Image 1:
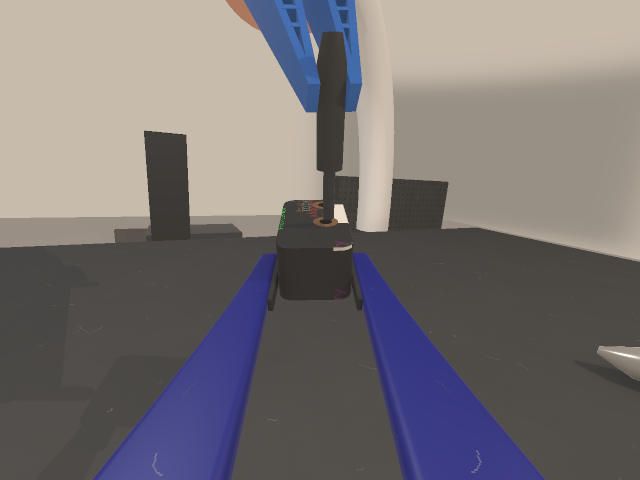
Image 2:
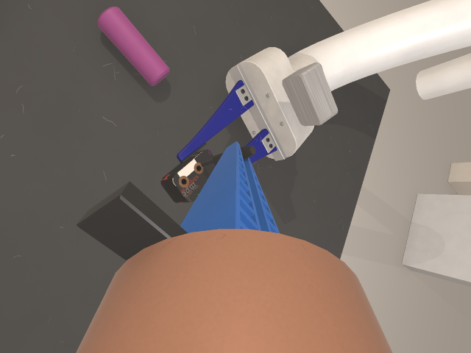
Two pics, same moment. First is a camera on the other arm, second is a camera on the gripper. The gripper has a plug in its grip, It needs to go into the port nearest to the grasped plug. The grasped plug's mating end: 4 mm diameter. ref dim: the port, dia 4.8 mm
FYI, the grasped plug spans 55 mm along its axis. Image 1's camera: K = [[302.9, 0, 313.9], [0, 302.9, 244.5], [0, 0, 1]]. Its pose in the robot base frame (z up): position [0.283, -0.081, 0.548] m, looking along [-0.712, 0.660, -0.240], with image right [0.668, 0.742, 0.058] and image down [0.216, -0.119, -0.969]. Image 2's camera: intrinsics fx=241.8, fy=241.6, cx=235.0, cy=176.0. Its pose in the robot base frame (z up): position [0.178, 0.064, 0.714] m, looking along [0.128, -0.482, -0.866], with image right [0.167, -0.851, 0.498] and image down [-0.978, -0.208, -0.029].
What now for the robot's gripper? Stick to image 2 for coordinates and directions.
Shift the plug 2.0 mm toward the bottom of the picture and 2.8 mm toward the viewer. Then slide it straight in.
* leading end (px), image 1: [328, 218]
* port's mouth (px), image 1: [325, 221]
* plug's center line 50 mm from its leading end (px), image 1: [332, 53]
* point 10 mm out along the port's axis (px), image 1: [325, 195]
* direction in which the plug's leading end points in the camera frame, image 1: [0.00, 0.87, 0.49]
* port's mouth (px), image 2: [198, 168]
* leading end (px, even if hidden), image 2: [202, 164]
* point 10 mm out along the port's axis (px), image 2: [206, 166]
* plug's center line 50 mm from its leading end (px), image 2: [247, 151]
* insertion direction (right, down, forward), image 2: [-0.68, 0.11, 0.72]
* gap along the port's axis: 2.5 mm
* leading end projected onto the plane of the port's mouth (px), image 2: [200, 165]
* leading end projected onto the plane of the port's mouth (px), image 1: [328, 225]
